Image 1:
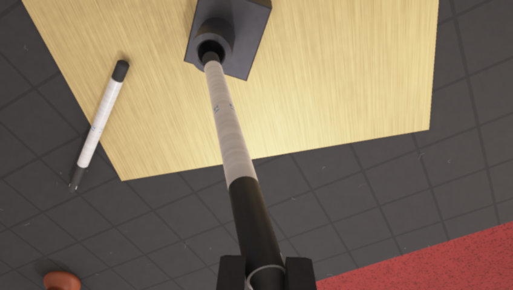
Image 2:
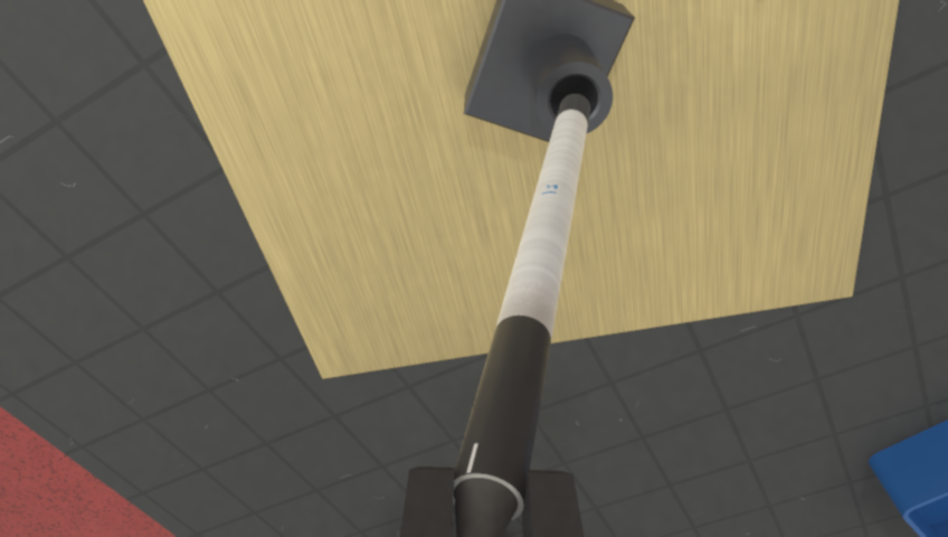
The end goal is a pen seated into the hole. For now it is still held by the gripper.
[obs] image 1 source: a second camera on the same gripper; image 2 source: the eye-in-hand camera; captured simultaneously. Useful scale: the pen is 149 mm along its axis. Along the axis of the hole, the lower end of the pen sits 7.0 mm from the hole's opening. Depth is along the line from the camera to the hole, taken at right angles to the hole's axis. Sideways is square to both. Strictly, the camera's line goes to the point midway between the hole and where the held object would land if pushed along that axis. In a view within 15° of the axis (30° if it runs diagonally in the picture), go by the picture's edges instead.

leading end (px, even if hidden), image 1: [210, 59]
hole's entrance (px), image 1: [210, 54]
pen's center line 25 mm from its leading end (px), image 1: [215, 76]
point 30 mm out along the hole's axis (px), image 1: [203, 75]
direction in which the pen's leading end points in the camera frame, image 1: [-0.20, -0.54, 0.82]
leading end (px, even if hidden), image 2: [575, 107]
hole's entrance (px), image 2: [574, 100]
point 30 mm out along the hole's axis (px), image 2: [588, 137]
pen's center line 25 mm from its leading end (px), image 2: [568, 139]
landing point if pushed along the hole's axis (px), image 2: [572, 99]
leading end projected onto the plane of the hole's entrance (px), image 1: [211, 54]

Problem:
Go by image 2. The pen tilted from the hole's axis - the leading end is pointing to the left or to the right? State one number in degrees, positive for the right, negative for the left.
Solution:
11

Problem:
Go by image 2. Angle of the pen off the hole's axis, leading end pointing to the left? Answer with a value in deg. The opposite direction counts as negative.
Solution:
-11

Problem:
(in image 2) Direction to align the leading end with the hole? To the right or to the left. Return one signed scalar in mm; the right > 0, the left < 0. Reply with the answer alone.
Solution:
0.6

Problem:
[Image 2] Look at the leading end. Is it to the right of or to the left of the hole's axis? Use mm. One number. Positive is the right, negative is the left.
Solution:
-0.6
